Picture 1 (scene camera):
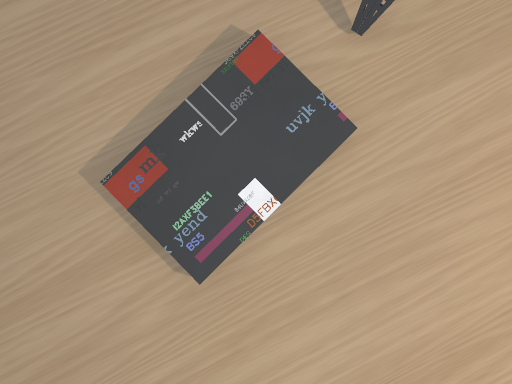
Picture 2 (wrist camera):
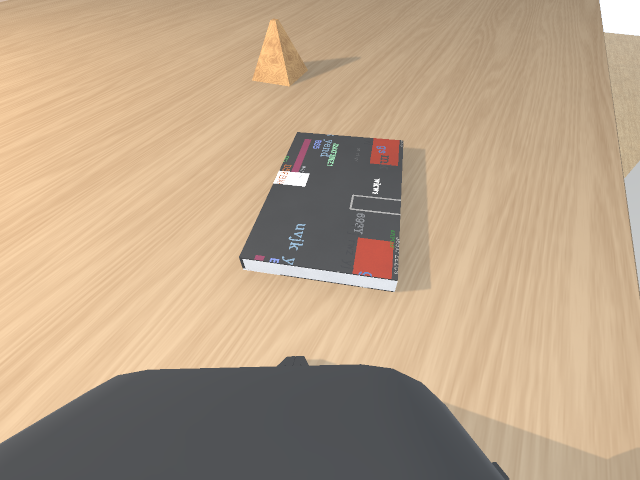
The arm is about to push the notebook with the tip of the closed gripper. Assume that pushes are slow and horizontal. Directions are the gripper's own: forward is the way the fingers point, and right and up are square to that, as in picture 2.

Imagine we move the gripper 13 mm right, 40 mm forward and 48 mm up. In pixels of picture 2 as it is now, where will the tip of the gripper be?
(320, 259)

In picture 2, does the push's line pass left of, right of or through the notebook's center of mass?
Through it

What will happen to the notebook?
It slides along with almost no turn.

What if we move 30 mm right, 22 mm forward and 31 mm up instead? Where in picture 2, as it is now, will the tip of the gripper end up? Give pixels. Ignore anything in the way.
(351, 290)

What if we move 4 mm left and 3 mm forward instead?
(287, 359)
